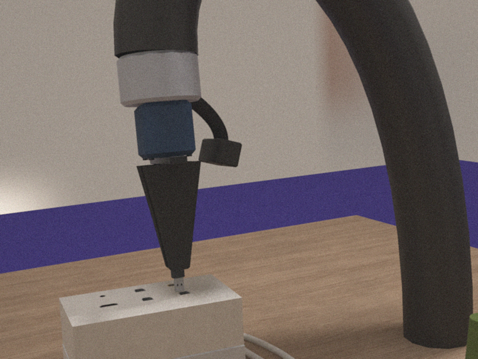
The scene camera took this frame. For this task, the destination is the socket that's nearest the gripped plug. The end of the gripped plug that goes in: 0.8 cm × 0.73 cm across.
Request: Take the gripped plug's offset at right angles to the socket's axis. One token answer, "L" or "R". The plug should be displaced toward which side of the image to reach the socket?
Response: R

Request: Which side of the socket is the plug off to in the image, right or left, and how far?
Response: Left, 4 mm
